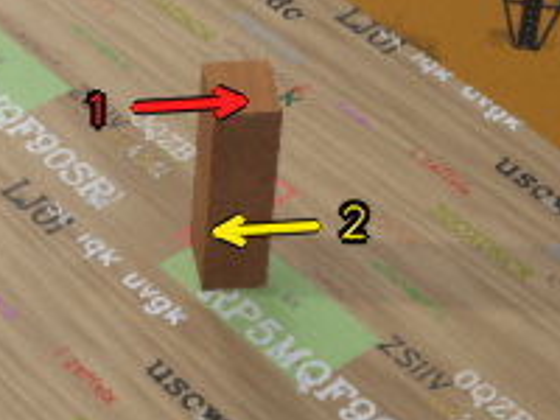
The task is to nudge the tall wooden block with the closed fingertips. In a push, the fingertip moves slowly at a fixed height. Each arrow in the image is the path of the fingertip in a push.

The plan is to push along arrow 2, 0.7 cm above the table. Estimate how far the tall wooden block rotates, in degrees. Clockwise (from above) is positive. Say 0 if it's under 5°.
-48
